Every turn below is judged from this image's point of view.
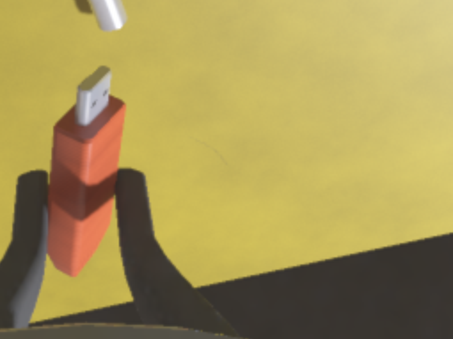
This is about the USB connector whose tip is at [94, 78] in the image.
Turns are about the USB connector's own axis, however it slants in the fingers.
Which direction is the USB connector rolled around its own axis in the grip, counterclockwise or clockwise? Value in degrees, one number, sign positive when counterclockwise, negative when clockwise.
-32
